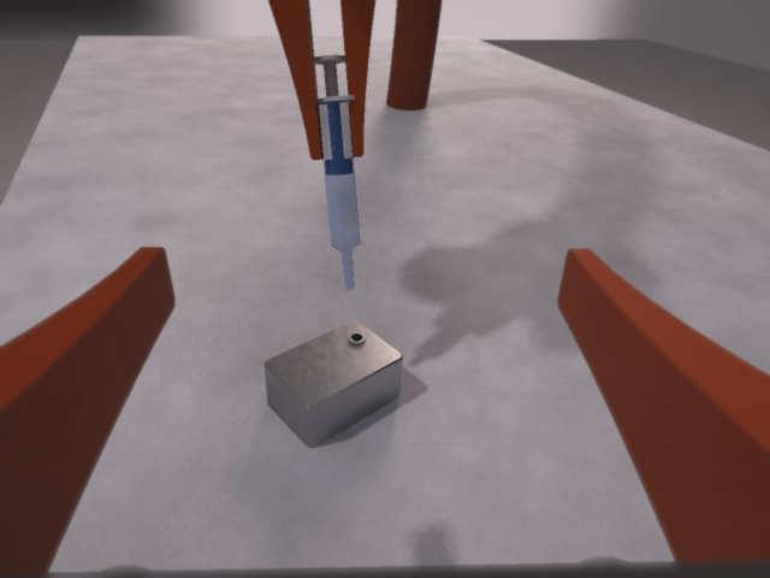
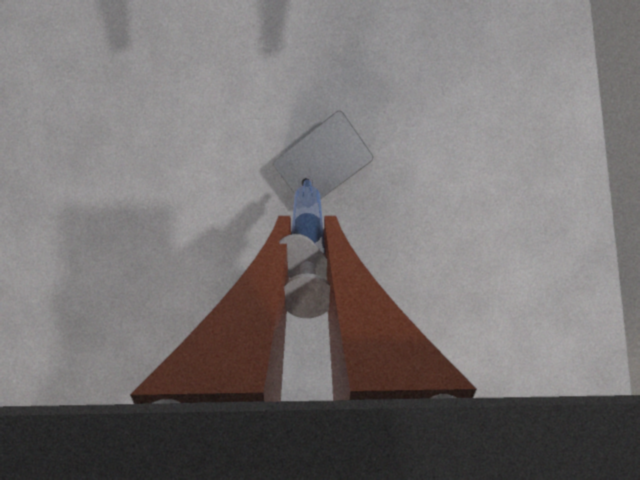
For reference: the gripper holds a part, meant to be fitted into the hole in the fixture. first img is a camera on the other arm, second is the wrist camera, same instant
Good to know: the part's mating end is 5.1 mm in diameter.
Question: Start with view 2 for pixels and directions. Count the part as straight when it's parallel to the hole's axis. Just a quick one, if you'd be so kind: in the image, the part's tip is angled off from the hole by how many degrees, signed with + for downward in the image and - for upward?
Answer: -18°
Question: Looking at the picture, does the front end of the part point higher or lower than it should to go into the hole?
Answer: higher
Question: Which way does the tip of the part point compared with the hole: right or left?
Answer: Left
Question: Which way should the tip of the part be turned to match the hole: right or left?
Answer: Right
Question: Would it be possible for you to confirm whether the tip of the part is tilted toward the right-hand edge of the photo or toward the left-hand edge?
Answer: It is tilted toward the left-hand edge.
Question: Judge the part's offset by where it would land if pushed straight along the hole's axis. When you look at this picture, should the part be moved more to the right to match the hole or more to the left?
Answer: left
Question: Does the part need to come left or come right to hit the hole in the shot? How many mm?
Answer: Left, 3.8 mm
